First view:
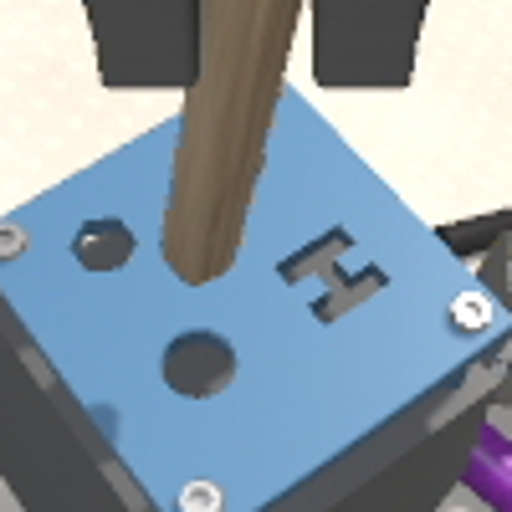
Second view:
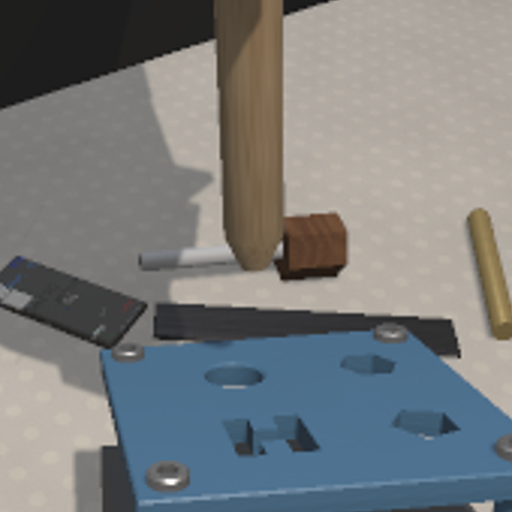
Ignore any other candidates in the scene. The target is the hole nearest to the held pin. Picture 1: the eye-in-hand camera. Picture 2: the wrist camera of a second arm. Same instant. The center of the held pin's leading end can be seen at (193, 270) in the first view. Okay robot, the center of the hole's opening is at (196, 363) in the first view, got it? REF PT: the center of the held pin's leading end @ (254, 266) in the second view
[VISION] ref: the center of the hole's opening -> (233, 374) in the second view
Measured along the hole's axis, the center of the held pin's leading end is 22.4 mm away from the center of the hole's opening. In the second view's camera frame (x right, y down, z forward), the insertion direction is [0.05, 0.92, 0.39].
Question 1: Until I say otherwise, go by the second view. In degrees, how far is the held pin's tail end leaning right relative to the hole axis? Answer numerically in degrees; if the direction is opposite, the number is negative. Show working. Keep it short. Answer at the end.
Tip at (254, 266)
30 mm back along its center line: (250, 101)
If it were straight, that would be at (259, 96)
The difference has a component of 8.6 px left
At about 6.02 px/mm, that's 8.6 / 6.02 = 1.4 mm
Its tail end leans asin(1.4 / 30) = 3° that way, so its tip points right
So: -3
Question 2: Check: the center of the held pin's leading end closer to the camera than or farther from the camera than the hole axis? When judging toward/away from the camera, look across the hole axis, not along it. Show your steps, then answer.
The second view: tip at (254, 266), hole at (233, 374)
The first view: tip at (193, 270), hole at (196, 363)
Let g be the gap along the axis, d the offset away from the second view's camera, and s the offset to the right in the second view
s ≈ 3.4 mm
In the second view it looks 19.9 mm out along the axis: 0.92 g + 0.39 d = 19.9
In the first view it looks 0.7 mm across the axis (right is positive): -0.96 d - 0.29 s = 0.7
Solving: g = 22.4 mm, d = -1.8 mm
So: closer
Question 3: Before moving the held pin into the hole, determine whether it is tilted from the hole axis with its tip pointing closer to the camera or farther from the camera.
farther
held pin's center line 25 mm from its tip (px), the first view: (214, 170)
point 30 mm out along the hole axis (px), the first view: (188, 267)
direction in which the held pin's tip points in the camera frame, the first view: [-0.15, 0.58, 0.80]
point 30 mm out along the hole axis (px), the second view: (236, 223)
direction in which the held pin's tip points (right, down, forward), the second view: [0.12, 0.85, 0.51]
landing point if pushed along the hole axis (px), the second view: (251, 378)
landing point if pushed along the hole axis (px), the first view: (199, 341)
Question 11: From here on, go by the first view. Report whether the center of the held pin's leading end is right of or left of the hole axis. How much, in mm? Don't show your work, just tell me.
0.7 mm right
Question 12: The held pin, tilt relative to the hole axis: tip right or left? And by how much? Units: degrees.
9° left
